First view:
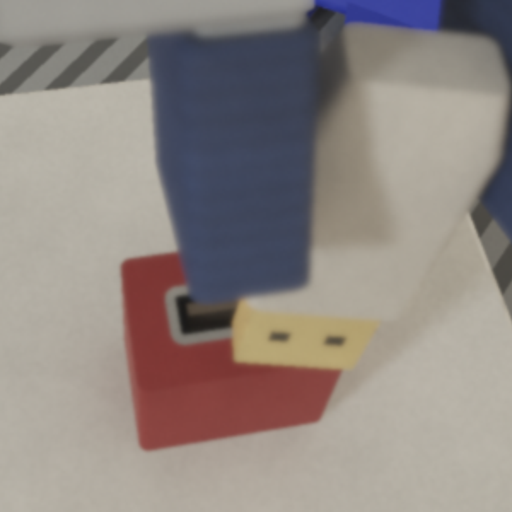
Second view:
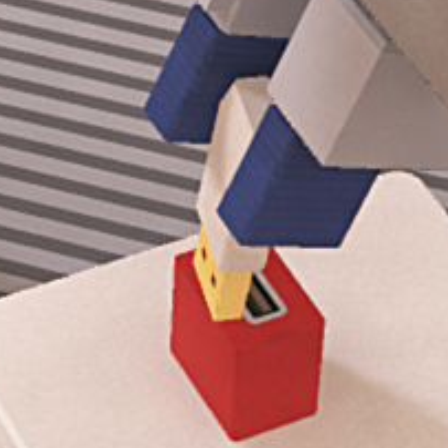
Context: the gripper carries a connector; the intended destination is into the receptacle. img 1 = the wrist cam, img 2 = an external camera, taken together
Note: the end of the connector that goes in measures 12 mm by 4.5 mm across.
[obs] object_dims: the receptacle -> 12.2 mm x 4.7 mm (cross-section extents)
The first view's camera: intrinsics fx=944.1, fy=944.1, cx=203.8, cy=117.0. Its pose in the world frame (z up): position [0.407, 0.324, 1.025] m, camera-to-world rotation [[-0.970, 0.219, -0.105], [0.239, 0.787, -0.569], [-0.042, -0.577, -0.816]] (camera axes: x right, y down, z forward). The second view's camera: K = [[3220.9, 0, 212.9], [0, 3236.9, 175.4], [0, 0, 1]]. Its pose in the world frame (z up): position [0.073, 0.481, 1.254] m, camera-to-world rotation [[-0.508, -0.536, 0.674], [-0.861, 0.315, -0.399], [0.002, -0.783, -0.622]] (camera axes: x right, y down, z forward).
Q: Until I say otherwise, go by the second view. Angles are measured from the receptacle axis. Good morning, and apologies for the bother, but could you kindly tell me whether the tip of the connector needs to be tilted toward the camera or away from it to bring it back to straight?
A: Toward

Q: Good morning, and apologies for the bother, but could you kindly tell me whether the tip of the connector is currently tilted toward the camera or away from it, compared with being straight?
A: Away

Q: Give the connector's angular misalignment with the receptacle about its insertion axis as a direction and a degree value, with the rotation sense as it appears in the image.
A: clockwise 11 deg

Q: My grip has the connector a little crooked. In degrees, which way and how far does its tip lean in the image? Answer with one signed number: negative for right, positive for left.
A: 7°

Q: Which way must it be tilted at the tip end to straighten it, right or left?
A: right

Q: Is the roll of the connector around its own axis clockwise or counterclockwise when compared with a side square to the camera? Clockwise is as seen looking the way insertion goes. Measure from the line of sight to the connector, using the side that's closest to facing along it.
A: Counterclockwise

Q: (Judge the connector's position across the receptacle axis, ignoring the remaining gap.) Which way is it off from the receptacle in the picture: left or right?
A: Left

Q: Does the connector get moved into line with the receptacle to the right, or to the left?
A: right

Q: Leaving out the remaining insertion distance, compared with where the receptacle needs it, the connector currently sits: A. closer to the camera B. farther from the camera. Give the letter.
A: A

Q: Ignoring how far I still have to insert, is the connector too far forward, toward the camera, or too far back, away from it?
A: It's too far forward.

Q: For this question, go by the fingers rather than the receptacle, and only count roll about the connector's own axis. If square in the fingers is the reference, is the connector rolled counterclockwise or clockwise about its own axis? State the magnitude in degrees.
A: Clockwise, 11°
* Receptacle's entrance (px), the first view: (232, 307)
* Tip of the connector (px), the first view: (292, 345)
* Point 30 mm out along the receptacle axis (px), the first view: (258, 153)
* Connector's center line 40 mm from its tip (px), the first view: (422, 66)
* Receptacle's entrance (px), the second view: (249, 289)
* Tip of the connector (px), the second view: (217, 290)
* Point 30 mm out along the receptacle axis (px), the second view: (259, 146)
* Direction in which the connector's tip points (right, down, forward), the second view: [-0.16, 0.67, 0.73]
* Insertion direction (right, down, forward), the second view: [-0.04, 0.73, 0.68]
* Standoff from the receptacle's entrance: 6.7 mm
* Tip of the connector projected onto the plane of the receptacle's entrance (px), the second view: (215, 321)
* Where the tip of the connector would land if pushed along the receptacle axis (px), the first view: (284, 371)
